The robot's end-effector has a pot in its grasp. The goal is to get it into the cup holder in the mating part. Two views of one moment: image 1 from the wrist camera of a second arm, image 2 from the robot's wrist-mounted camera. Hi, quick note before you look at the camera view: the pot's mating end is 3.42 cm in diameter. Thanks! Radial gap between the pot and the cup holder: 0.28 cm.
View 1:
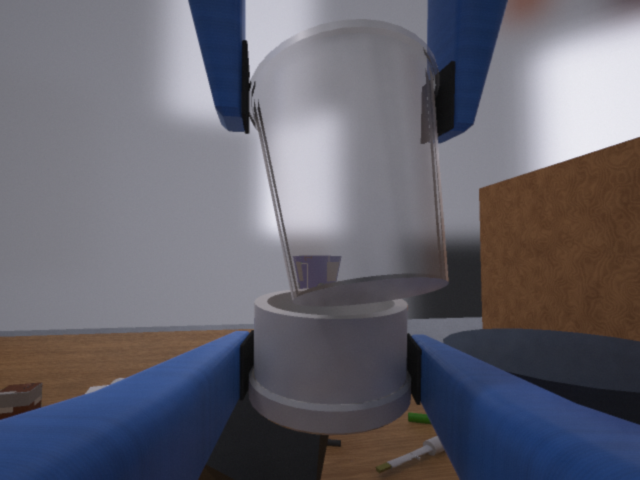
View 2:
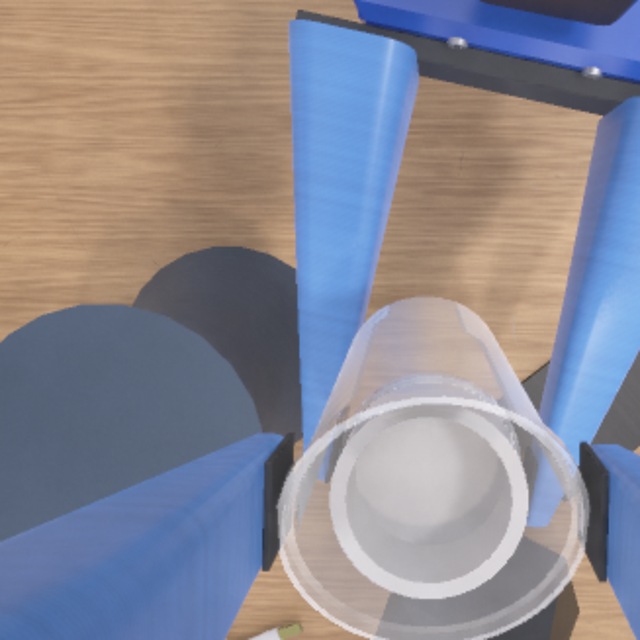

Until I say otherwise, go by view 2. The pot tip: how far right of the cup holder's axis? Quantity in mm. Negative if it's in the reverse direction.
-2.8

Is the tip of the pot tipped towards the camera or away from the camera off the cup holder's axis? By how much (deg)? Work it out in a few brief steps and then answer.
If it were straight, the pot would be seen about 10° from end-on
It's seen about 30° from end-on
Its rear end leans 30 - 10 = 20° away from the camera, so its tip points towards the camera
=> Towards, 20 deg

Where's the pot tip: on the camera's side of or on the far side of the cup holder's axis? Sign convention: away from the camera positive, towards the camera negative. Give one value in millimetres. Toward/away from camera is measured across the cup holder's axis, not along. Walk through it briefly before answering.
View 2: tip at (424, 365), cup holder at (429, 500)
View 1: tip at (368, 294), cup holder at (330, 300)
Let g be the gap along the axis, d the offset away from view 2's camera, and s the offset to the right in view 2
s ≈ -2.8 mm
In view 2 it looks -28.8 mm out along the axis: 0.35 g + 0.94 d + 0.02 s = -28.8
In view 1 it looks 1.5 mm out along the axis: 0.98 g + 0.19 d - 0.03 s = 1.5
Solving: g = 7.9 mm, d = -33.5 mm
=> -33.5

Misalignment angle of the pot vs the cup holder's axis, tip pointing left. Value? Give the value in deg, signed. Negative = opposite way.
+4
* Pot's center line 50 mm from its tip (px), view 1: (342, 107)
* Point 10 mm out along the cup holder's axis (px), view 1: (331, 268)
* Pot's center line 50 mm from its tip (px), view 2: (433, 524)
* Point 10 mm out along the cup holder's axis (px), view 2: (428, 517)
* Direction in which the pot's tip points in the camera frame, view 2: [-0.04, -0.35, 0.93]
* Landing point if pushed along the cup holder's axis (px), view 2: (424, 359)
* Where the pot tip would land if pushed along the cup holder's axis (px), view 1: (368, 329)
